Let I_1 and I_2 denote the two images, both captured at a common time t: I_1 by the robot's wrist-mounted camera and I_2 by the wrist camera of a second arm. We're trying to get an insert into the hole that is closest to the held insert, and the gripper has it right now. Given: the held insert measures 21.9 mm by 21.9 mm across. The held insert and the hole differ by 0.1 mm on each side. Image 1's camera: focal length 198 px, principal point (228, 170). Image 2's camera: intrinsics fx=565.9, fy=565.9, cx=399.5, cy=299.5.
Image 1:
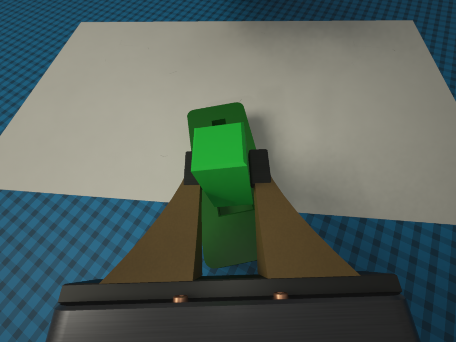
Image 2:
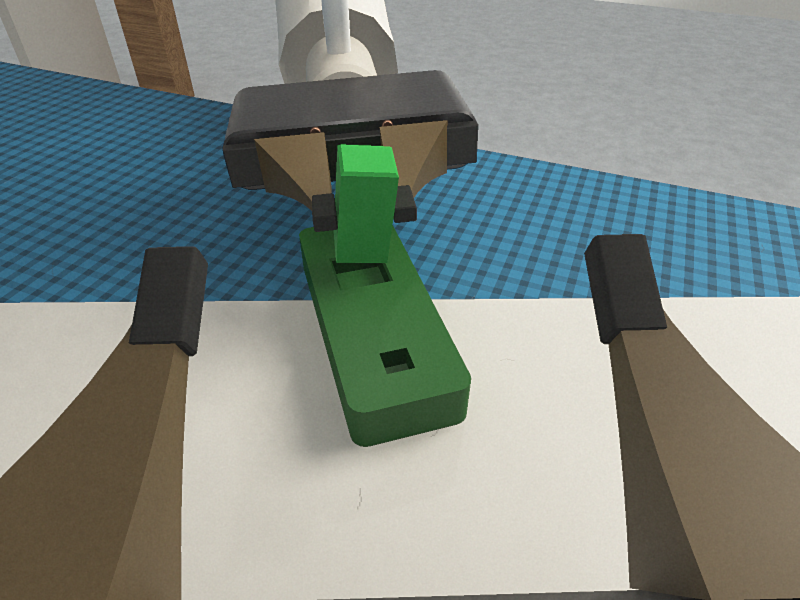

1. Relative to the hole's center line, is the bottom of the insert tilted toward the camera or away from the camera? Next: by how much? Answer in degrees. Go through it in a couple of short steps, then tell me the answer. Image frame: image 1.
Bottom at (233, 188)
30 mm back along its center line: (224, 162)
If it were straight, that would be at (231, 166)
The difference has a component of 4.0 px away from the camera
At about 1.91 px/mm, that's 4.0 / 1.91 = 2.1 mm
Its tail end leans asin(2.1 / 30) = 4° that way, so its bottom points toward the camera
Final answer: toward, 4 degrees

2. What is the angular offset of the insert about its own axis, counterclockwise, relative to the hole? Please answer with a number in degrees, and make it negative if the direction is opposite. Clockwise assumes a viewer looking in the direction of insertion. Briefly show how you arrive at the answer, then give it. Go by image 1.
Across its bottom, its midline runs from (217, 190) to (249, 187)
Matched to the hole, that would run from (217, 192) to (249, 185)
So it's rolled about 9° clockwise
Final answer: -9

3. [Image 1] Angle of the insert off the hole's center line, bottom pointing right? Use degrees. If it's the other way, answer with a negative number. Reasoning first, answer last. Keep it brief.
Bottom at (233, 188)
30 mm back along its center line: (224, 162)
If it were straight, that would be at (231, 166)
The difference has a component of 6.7 px left
At about 2.16 px/mm, that's 6.7 / 2.16 = 3.1 mm
Its tail end leans asin(3.1 / 30) = 6° that way, so its bottom points right
Final answer: 6
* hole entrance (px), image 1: (233, 195)
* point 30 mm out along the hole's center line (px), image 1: (232, 176)
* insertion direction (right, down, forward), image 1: [0.05, 0.43, 0.90]
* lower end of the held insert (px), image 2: (359, 248)
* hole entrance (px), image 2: (360, 269)
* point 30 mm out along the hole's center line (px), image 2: (357, 212)
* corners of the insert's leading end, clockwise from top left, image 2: (336, 234), (379, 235), (384, 263), (338, 262)
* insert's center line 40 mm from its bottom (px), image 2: (366, 169)
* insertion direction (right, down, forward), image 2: [0.00, 0.75, 0.66]
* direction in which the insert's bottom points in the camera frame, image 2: [-0.12, 0.71, 0.69]
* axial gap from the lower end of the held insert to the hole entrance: 11.6 mm
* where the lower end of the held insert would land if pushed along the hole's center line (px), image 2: (360, 269)
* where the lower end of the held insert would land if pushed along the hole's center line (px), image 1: (233, 195)

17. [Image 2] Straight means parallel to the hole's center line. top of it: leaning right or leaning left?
right
